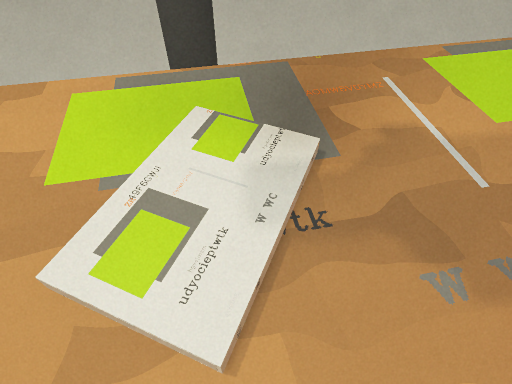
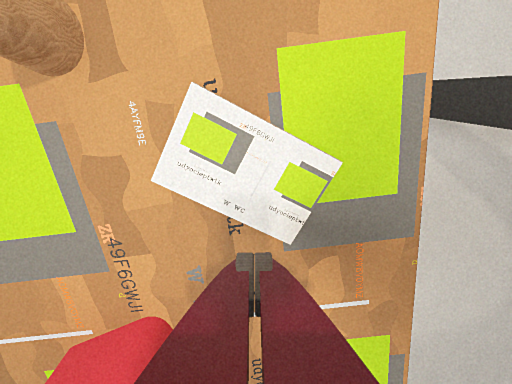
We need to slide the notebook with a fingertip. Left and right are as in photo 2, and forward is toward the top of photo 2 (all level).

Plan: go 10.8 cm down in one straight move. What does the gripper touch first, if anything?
Nothing
